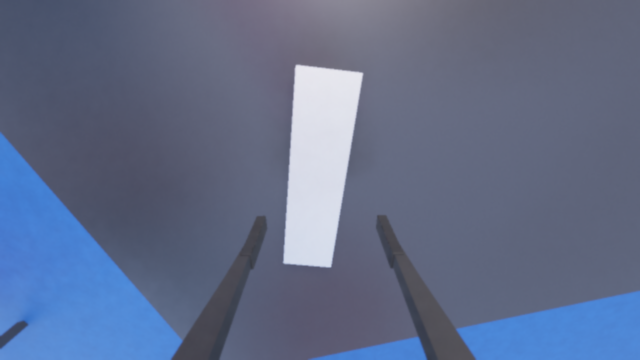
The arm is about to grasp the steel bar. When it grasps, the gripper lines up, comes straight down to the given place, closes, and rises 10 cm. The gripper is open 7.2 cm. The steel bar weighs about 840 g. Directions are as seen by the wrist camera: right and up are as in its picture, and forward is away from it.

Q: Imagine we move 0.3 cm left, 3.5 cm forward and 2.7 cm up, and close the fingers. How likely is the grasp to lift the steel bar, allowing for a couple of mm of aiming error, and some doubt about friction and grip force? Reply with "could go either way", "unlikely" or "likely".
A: likely

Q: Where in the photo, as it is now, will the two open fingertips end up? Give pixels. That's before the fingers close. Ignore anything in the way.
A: (272, 181) and (362, 180)

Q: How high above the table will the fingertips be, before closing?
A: 0.9 cm
